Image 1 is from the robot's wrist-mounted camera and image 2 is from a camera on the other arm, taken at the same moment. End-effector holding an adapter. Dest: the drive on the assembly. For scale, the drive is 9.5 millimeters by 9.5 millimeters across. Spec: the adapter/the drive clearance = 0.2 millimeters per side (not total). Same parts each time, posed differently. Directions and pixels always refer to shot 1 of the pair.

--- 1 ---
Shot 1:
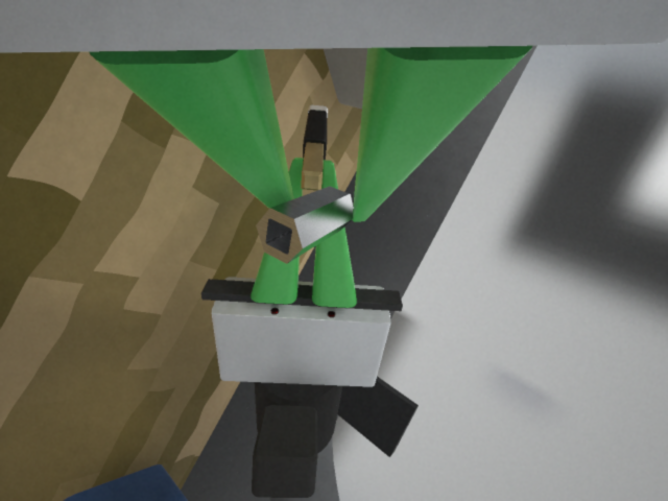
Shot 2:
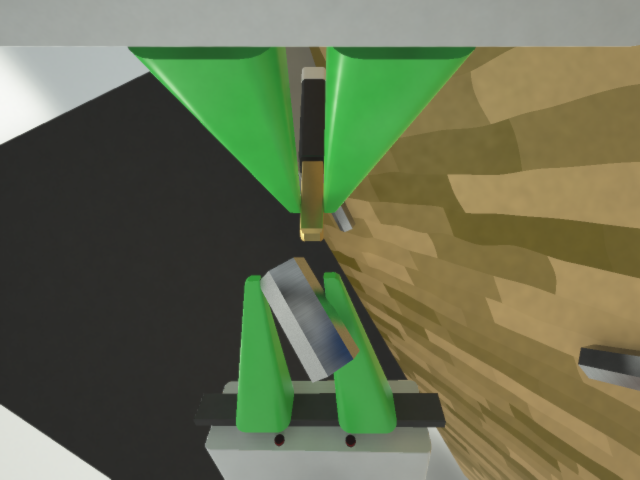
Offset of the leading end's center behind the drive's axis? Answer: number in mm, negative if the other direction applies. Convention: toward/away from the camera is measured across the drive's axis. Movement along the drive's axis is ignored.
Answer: 4.0

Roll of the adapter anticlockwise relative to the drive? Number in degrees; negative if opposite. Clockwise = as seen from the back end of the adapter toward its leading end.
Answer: -4

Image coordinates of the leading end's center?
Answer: (335, 208)

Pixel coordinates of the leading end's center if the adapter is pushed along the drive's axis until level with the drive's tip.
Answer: (335, 191)

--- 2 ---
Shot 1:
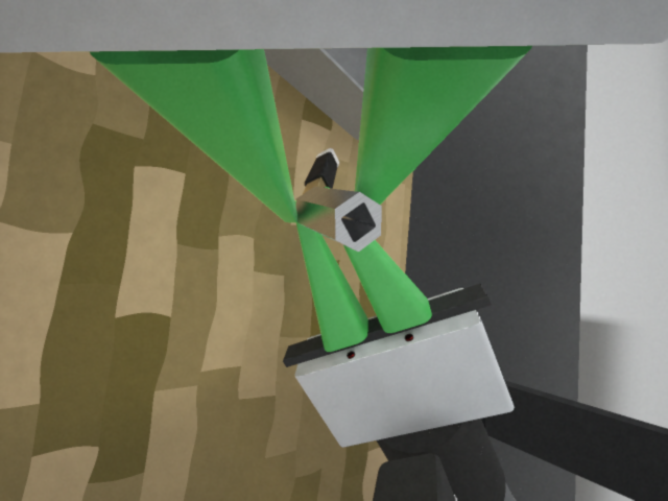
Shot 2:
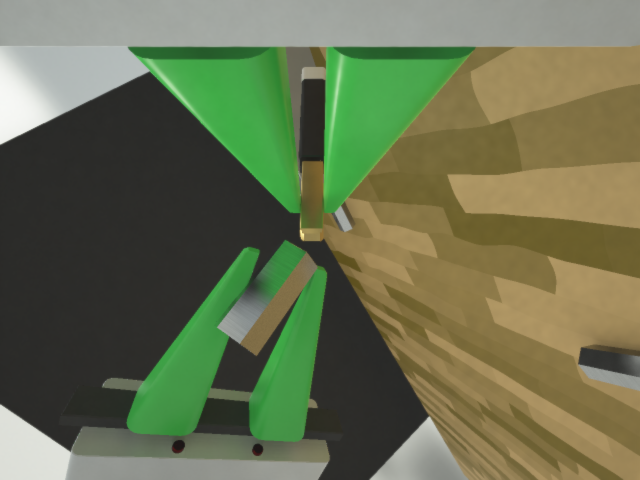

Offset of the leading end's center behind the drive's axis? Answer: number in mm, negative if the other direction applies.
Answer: -6.0

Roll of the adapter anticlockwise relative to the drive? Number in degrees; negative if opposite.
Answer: 1

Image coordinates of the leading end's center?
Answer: (314, 209)

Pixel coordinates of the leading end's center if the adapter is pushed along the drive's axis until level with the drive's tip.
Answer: (316, 203)
